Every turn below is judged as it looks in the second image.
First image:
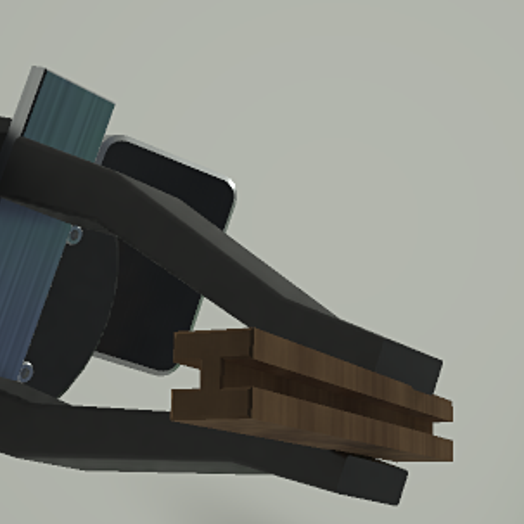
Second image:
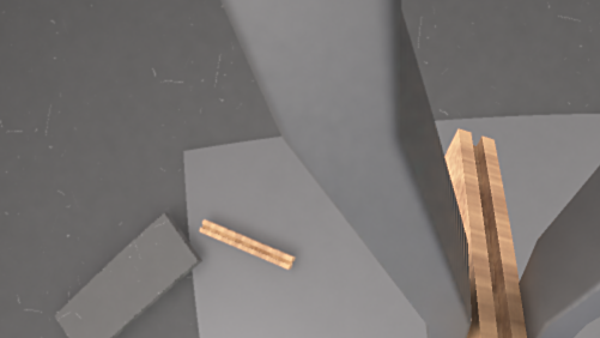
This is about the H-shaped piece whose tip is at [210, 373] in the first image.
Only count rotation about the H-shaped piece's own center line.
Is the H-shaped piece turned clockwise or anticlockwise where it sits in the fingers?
Clockwise
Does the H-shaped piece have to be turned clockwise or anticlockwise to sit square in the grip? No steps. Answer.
Anticlockwise
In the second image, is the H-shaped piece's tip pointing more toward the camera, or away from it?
Away
